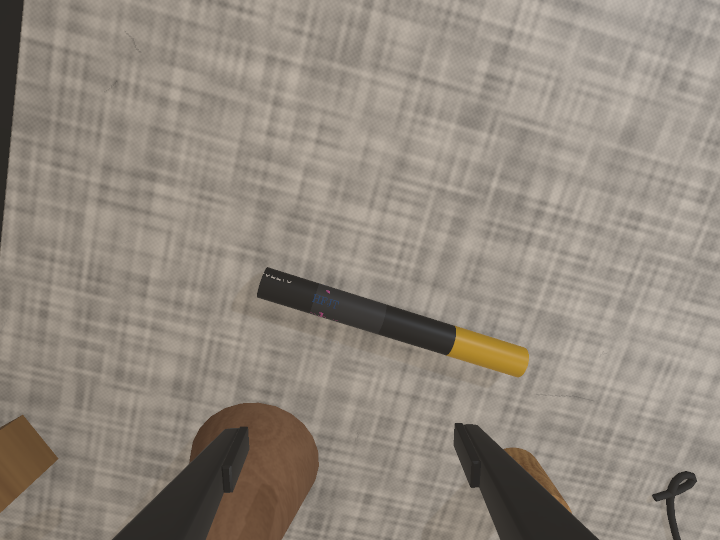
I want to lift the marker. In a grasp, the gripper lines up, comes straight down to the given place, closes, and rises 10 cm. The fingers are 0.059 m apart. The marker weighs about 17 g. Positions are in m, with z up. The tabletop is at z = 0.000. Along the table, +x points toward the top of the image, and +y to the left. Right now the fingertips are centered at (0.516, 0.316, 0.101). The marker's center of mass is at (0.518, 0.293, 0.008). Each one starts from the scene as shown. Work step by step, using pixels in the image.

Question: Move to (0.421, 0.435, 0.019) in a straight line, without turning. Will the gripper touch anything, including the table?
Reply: Path of the gripper's tip: (351, 435) to (124, 509)
Height above the table: 0.101 m to 0.019 m
After 0.108 m, a finger hits the cone at (250, 497).
Answer: Yes

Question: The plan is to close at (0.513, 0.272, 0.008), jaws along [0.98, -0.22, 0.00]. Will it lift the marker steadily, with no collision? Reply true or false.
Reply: Open fingertips: (420, 384) and (449, 278)
Their height above the table: 0.008 m
Way in: clear.
The fingers overlap it by 0.008 m from their tips.
Width at the pads: 0.015 m
Once gripped, the pads press on it about 5° from head-on.
Weight: about 17 g
Center of mass: (395, 323), 0.021 m horizontally from the middle of where it's gripped
The pads can hold that.
Answer: true

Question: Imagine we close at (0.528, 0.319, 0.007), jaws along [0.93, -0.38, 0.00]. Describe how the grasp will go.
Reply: Open fingertips: (323, 355) and (366, 250)
Their height above the table: 0.007 m
Way in: clear.
The fingers overlap it by 0.009 m from their tips.
Width at the pads: 0.015 m
Once gripped, the pads press on it head-on.
Weight: about 17 g
Center of mass: (395, 323), 0.028 m horizontally from the middle of where it's gripped
The pads can hold that.
Answer: It's held firmly, and lifts cleanly.

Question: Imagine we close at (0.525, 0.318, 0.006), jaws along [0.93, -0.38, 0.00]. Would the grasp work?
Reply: Open fingertips: (326, 359) and (368, 257)
Their height above the table: 0.006 m
Way in: clear.
The fingers overlap it by 0.010 m from their tips.
Width at the pads: 0.015 m
Once gripped, the pads press on it about 5° from head-on.
Weight: about 17 g
Center of mass: (395, 323), 0.026 m horizontally from the middle of where it's gripped
The pads can hold that.
Answer: Yes

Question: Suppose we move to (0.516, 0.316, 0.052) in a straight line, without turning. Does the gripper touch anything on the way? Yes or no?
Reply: Path of the gripper's tip: (351, 435) to (351, 363)
Height above the table: 0.101 m to 0.052 m
Nothing is in the way.
Answer: No
